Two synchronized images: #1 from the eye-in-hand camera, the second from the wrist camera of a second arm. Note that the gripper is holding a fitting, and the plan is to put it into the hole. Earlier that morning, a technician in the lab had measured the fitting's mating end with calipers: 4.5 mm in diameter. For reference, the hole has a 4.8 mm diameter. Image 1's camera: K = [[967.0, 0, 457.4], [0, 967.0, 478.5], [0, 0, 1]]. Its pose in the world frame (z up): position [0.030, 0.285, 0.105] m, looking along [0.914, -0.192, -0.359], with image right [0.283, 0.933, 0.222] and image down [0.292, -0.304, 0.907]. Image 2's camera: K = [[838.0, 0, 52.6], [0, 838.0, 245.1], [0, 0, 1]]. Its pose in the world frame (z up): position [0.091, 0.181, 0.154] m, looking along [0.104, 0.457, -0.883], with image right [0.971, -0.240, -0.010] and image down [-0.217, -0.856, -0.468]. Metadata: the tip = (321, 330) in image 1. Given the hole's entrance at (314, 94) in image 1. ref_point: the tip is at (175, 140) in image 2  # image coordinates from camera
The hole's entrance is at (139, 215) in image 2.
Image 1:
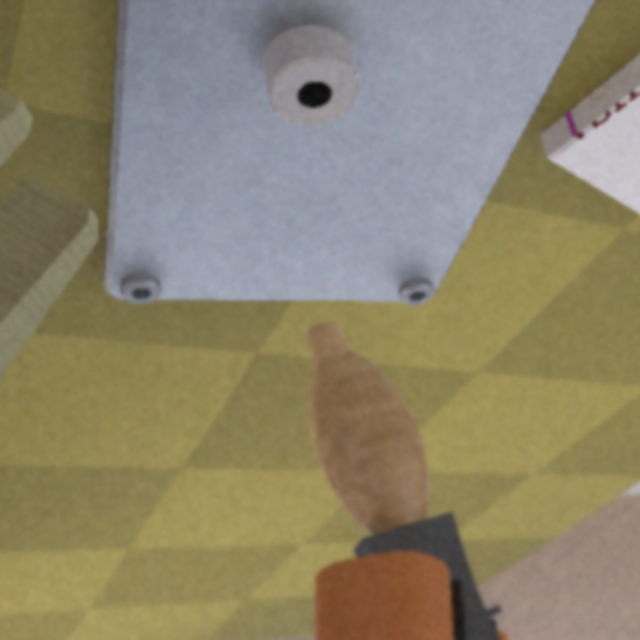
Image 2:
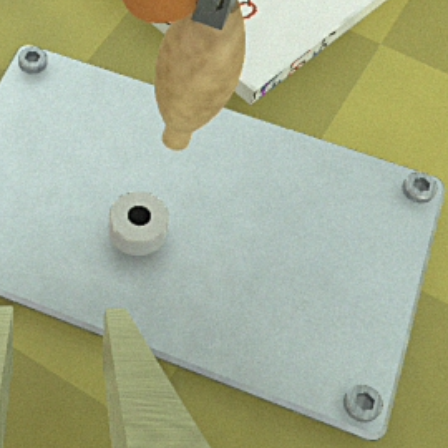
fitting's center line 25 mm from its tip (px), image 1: (396, 514)
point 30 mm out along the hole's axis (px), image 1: (356, 284)
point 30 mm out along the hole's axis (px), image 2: (153, 126)
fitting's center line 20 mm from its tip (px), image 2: (205, 42)
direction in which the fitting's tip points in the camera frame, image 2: [-0.10, 0.60, 0.79]
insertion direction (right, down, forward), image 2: [0.01, 0.47, 0.88]
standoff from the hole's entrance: 33 mm
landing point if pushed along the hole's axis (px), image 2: (154, 239)
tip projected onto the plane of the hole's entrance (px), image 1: (279, 118)
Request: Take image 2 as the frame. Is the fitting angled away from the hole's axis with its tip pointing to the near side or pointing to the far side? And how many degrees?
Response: near side, 10.5°
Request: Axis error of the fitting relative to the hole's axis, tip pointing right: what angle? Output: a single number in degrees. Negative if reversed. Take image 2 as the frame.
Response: -4.3
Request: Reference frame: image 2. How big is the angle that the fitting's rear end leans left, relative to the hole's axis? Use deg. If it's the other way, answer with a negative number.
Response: -4.3
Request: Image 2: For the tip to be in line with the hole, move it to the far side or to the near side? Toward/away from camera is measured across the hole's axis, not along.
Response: far side
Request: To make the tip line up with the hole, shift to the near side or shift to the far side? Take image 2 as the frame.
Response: far side
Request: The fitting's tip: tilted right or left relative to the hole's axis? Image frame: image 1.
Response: left
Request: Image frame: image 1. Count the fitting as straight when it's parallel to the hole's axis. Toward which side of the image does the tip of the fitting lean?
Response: Left
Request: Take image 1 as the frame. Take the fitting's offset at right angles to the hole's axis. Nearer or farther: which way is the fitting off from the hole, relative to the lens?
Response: Farther
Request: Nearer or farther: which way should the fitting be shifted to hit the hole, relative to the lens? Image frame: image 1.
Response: Nearer
